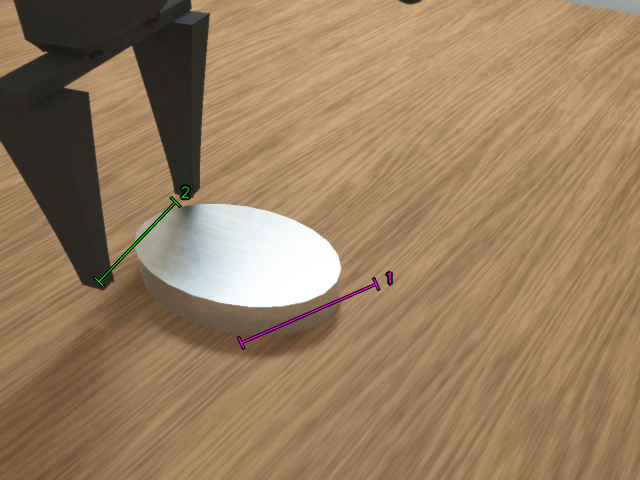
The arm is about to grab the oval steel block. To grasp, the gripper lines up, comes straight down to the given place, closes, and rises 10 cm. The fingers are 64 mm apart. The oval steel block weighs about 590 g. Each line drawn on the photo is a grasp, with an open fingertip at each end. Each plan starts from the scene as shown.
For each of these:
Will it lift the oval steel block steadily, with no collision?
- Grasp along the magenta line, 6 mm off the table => No
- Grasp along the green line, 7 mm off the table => No
